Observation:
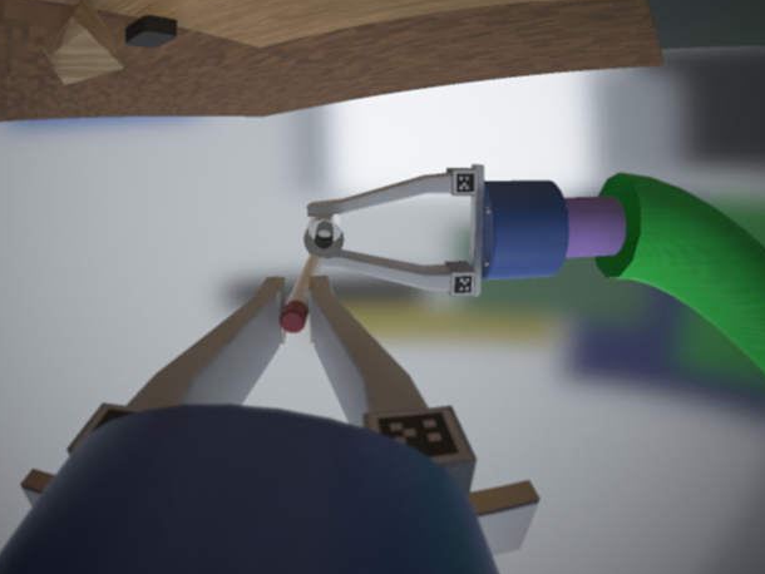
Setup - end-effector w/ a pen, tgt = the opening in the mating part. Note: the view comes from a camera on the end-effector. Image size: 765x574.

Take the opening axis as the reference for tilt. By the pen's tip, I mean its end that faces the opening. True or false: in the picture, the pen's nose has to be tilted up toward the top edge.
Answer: True
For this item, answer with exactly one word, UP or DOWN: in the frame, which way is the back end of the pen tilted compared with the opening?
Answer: UP
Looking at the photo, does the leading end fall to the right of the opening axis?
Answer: no
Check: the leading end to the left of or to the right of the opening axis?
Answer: left
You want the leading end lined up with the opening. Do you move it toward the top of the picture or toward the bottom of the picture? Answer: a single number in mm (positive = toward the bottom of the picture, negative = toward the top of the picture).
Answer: -7.6
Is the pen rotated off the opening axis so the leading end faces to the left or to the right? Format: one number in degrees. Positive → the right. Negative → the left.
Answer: 2
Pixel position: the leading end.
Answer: [317, 254]
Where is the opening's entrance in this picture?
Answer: [323, 239]
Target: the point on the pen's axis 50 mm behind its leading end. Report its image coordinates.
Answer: [309, 275]
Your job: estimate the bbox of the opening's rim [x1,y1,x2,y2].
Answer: [314, 230, 333, 249]
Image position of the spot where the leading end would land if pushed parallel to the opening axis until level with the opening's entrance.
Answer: [318, 251]
